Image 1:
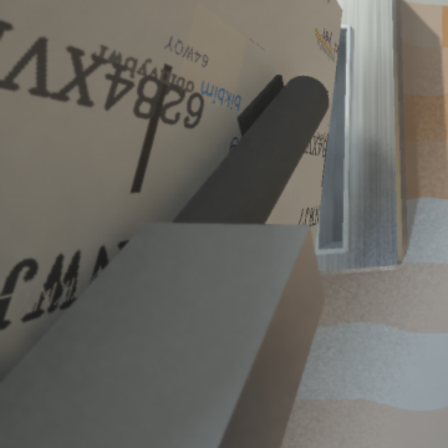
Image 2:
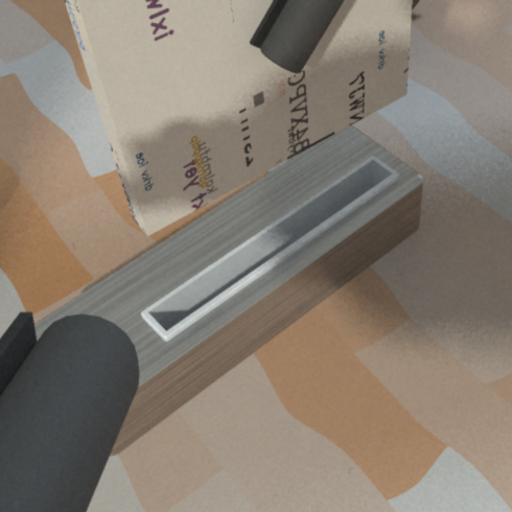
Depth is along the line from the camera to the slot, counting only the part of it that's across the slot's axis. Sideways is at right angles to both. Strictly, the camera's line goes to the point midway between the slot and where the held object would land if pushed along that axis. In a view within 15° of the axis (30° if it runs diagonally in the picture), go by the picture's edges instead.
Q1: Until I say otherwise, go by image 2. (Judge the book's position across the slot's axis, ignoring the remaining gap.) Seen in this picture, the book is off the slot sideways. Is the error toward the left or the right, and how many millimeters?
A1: Toward the right, 3 mm
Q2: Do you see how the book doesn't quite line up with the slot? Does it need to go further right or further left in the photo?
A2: It needs to go further left.
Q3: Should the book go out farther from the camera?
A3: No
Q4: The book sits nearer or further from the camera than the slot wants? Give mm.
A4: Further, 6 mm.
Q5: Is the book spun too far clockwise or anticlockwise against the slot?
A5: clockwise
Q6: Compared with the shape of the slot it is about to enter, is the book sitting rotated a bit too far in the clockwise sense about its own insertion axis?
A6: Yes
